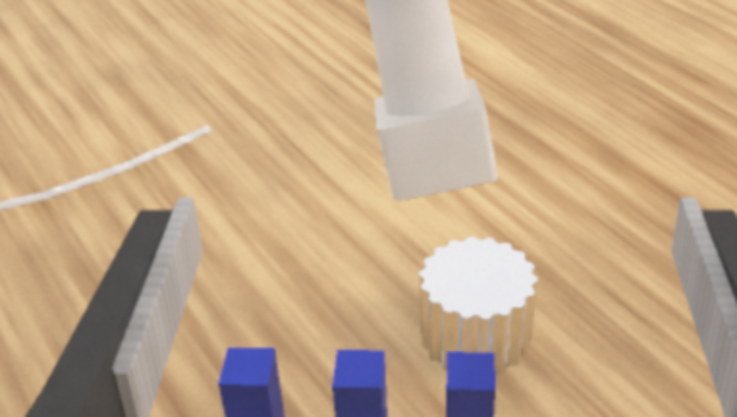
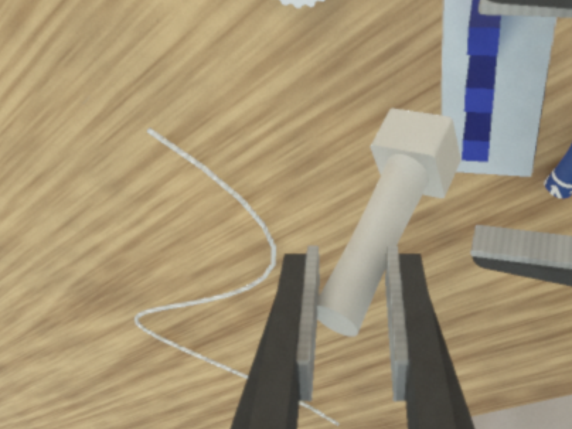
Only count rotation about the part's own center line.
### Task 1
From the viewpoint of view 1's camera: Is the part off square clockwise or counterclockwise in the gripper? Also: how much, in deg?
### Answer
Counterclockwise, 17°
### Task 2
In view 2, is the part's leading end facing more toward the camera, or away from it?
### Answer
Away
